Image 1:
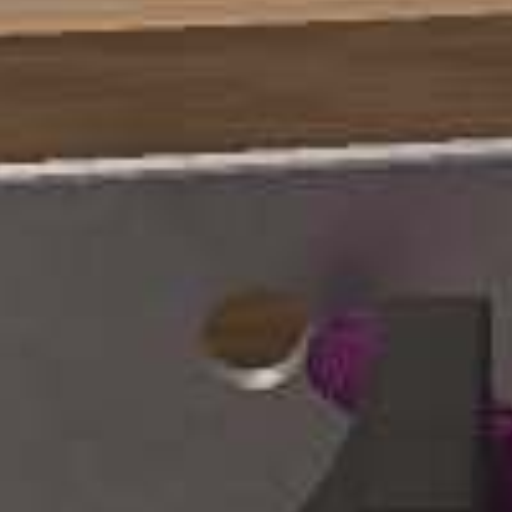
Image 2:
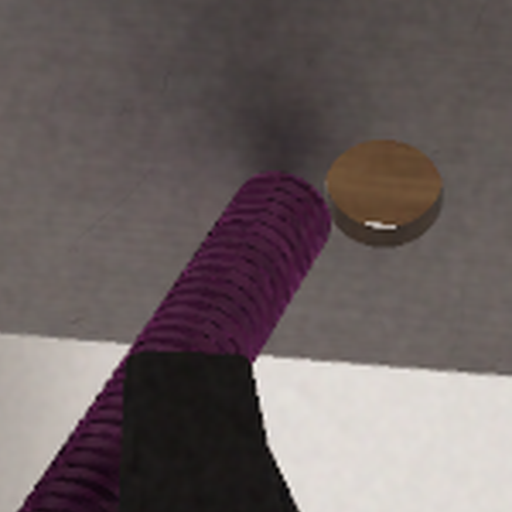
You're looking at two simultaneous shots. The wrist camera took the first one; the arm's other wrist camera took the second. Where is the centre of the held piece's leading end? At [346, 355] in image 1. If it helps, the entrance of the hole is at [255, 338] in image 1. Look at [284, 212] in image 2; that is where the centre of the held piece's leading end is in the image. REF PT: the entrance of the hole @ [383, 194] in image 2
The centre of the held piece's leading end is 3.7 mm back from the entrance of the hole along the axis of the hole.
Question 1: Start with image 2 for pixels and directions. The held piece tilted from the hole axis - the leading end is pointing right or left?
right
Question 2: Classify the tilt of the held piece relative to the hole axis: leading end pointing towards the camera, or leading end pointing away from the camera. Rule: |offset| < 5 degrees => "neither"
towards
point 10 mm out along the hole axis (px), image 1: [262, 401]
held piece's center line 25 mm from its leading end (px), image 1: [496, 457]
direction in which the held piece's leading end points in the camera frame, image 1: [-0.45, -0.08, 0.89]
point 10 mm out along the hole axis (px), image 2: [381, 272]
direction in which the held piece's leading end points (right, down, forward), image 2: [0.39, -0.49, 0.78]
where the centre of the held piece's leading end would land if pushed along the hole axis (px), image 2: [287, 185]
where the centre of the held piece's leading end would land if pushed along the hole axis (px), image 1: [342, 333]
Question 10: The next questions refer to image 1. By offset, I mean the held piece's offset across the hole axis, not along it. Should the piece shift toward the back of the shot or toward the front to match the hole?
Toward the front
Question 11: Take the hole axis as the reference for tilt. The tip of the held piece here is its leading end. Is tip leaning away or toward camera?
away
